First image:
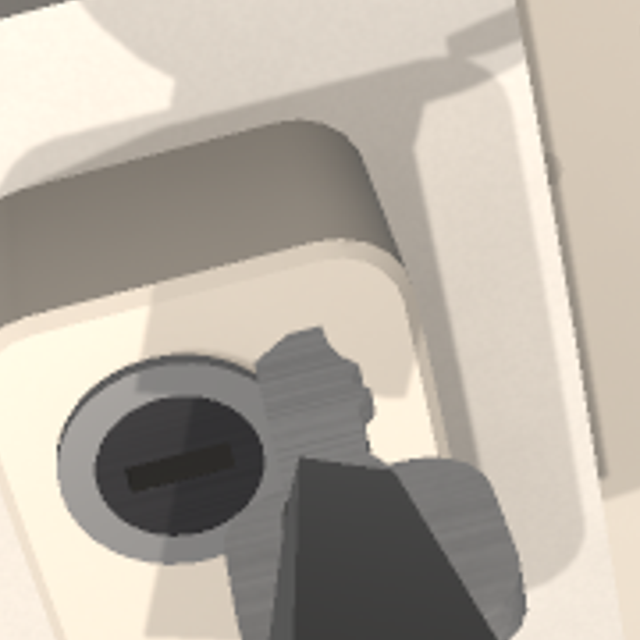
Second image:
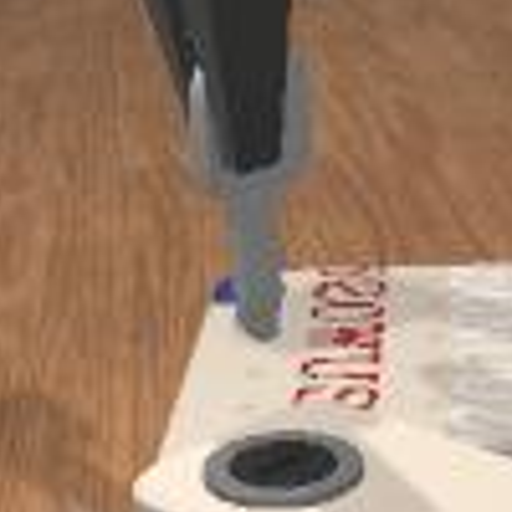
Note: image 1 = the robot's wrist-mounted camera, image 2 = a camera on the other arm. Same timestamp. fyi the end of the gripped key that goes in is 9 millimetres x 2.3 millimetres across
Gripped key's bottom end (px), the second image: (267, 337)
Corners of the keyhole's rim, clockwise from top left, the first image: (123, 468), (228, 441), (235, 466), (131, 493)

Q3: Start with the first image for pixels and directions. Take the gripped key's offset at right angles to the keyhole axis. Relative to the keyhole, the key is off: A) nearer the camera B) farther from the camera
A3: A
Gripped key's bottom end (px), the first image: (307, 341)
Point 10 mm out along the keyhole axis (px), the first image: (191, 535)
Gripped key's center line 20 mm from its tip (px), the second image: (257, 199)
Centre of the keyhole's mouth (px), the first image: (179, 467)
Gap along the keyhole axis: 10 mm
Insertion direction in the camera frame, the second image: [0.06, 0.88, 0.48]

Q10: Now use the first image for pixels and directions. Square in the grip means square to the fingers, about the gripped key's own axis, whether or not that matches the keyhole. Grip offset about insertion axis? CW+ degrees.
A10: -22°

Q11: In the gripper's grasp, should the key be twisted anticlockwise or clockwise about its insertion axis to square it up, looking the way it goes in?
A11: Clockwise
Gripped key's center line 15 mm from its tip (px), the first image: (336, 446)
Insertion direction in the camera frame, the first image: [-0.12, -0.43, 0.90]
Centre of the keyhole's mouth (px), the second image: (282, 464)
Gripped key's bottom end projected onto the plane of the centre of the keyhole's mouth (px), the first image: (289, 279)
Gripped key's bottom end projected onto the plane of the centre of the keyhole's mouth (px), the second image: (271, 403)

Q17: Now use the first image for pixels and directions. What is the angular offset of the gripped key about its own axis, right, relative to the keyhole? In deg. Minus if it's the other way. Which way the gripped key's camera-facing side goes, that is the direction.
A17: 1
